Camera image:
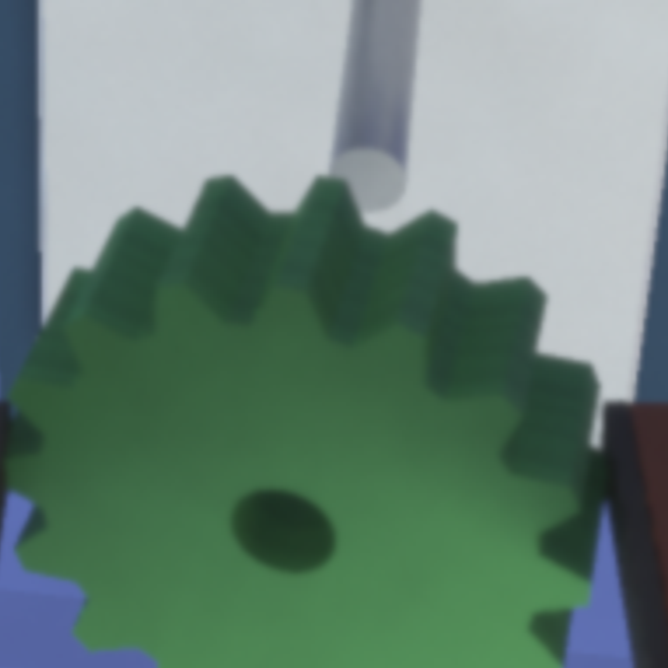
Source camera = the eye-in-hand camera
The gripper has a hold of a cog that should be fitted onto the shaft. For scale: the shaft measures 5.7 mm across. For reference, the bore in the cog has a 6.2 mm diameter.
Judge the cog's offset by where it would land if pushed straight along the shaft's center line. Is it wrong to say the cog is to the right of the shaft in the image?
Yes
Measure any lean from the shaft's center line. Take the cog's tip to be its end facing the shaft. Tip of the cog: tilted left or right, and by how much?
Right by 8°
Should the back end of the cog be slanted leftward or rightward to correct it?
It should be slanted rightward.
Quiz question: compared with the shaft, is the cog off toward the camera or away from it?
Toward it
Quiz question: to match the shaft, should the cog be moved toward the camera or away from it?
Away from it
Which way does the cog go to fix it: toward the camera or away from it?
Away from the camera, 4 mm.
